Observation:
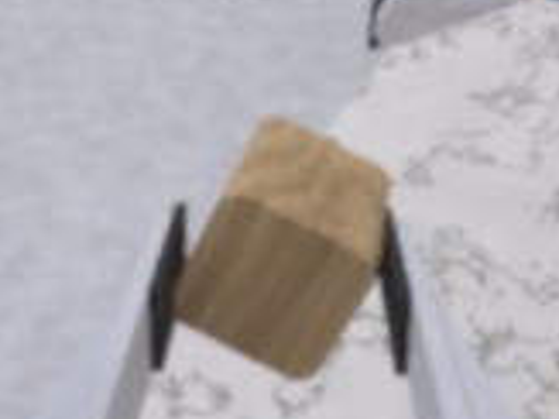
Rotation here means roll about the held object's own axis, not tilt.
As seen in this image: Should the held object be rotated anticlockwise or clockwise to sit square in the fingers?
Anticlockwise
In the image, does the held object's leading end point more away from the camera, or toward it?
Away
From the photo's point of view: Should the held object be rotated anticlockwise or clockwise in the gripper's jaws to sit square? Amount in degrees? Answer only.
Anticlockwise, 25°
